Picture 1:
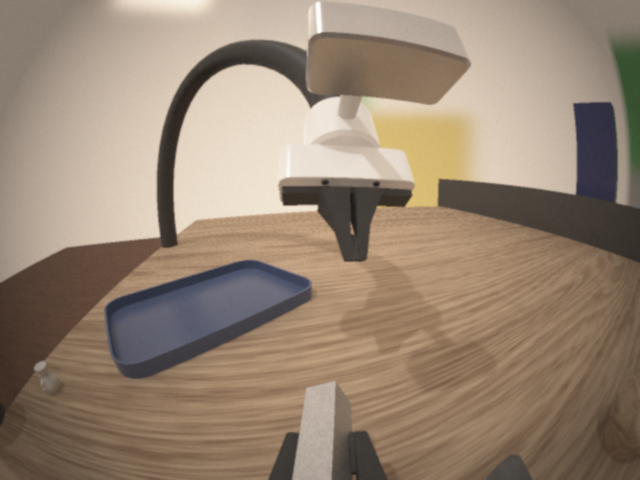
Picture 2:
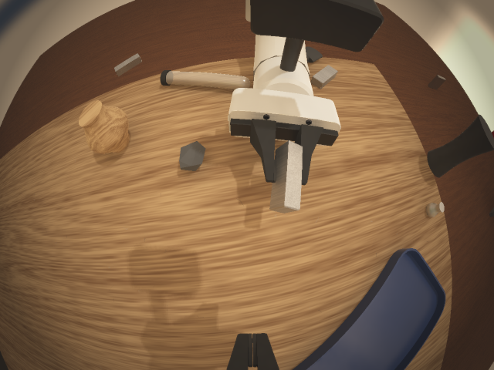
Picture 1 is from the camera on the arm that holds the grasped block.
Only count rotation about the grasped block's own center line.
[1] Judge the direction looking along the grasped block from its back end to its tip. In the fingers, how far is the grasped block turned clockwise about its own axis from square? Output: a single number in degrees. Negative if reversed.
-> -24
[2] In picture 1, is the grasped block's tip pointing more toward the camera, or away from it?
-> away
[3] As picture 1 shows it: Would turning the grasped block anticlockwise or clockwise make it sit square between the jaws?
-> clockwise
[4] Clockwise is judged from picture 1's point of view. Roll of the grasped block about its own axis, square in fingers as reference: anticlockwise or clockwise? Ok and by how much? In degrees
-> anticlockwise, 24 degrees
